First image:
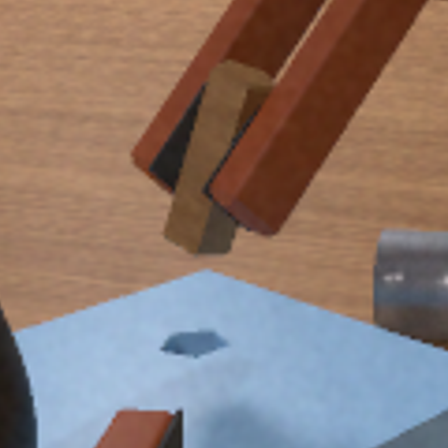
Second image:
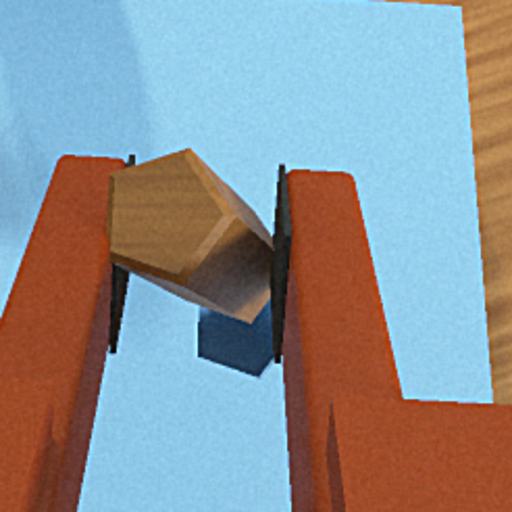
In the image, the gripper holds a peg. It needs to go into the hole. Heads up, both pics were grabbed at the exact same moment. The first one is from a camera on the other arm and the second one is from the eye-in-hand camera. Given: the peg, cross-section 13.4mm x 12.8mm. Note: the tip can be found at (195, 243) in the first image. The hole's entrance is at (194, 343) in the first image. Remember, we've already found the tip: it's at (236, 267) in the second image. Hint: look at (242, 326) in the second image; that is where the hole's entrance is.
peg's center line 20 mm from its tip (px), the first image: (223, 151)
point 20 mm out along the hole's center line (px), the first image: (185, 251)
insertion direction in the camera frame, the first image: [0.01, 0.90, 0.45]
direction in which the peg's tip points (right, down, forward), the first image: [-0.36, 0.81, 0.46]
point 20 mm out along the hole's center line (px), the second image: (261, 275)
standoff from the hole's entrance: 22.3 mm
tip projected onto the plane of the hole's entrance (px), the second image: (217, 325)
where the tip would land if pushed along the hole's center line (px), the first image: (205, 347)
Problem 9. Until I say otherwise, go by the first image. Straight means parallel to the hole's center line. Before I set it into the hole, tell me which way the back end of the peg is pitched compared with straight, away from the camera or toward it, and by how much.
Toward the camera by 8°
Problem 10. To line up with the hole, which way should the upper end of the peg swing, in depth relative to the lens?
Away from the lens
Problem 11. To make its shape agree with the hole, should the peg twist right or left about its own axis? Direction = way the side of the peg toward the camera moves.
right
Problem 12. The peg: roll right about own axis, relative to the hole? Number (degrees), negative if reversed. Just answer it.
-3
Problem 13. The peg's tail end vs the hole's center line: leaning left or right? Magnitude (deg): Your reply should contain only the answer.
20° right
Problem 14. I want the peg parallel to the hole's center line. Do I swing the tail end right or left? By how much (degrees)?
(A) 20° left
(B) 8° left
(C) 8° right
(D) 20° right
A
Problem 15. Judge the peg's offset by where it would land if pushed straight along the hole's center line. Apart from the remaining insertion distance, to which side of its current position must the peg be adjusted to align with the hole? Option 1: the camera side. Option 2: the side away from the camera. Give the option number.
2
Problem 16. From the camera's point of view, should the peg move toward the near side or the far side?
Toward the far side.
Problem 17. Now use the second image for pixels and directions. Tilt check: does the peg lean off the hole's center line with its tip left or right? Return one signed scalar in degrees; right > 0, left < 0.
13
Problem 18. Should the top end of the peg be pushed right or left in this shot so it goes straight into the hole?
Right.
